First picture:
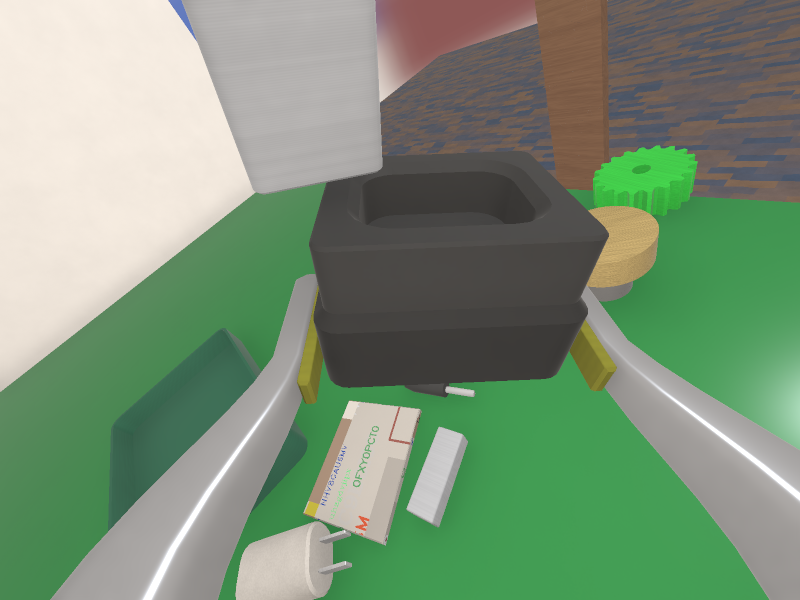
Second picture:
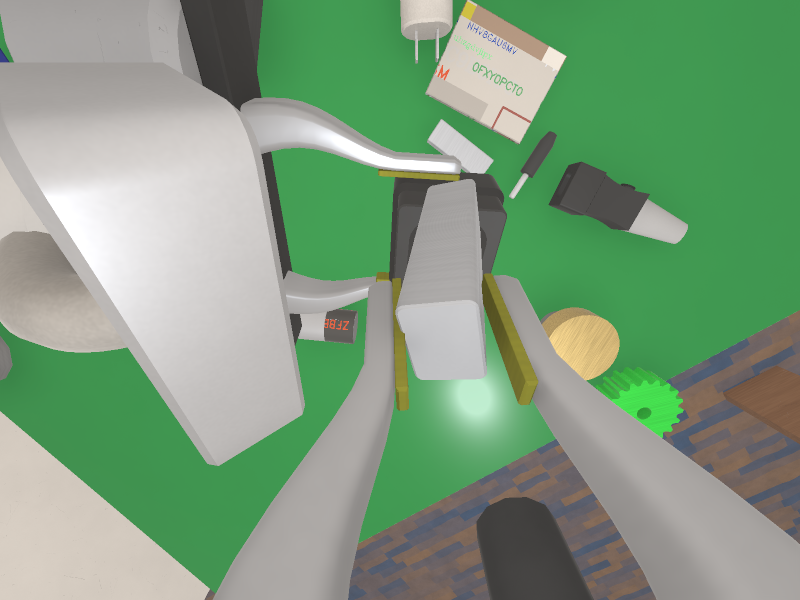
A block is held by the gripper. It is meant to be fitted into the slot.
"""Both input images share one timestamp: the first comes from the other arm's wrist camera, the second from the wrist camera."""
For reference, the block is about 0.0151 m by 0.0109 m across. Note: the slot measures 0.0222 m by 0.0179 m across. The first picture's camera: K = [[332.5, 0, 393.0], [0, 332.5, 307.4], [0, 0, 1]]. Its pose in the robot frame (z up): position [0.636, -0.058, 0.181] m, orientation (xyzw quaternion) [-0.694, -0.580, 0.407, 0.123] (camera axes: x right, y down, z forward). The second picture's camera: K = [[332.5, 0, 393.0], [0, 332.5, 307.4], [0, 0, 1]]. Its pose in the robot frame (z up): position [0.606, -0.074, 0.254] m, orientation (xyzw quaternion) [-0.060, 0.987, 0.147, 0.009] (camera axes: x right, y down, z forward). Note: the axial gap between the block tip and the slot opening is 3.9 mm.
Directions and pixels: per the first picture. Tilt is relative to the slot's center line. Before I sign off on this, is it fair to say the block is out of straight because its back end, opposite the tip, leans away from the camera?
No
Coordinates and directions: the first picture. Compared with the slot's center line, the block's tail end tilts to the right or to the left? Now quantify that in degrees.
0°
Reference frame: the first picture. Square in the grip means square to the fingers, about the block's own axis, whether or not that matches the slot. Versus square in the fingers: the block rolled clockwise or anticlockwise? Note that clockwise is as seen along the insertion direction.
Anticlockwise
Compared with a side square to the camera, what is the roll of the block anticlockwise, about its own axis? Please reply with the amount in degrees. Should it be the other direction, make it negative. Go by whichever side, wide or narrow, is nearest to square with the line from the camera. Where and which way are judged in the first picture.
5
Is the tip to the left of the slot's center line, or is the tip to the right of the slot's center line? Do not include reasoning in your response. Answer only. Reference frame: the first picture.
Left
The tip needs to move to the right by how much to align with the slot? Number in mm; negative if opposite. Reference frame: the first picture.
16.3
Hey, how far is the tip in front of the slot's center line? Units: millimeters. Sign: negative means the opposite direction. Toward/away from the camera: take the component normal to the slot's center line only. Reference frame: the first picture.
0.0
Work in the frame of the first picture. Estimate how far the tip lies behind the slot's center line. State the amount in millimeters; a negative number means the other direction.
0.0
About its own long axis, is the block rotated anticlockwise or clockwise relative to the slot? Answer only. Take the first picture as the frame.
Anticlockwise
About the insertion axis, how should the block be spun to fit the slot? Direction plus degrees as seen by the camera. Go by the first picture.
CW 17°
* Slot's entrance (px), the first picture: (442, 187)
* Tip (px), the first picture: (313, 163)
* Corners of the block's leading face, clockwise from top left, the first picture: (247, 154), (360, 135), (385, 172), (254, 198)
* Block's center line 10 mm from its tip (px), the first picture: (293, 66)
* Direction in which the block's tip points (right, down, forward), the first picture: [0.02, 0.64, 0.77]
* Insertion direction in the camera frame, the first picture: [0.03, 0.74, 0.67]
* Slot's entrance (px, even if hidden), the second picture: (444, 262)
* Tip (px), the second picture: (454, 213)
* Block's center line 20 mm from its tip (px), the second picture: (450, 256)
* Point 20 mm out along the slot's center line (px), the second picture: (451, 309)
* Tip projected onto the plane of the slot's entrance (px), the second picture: (453, 206)
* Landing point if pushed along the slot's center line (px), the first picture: (319, 193)
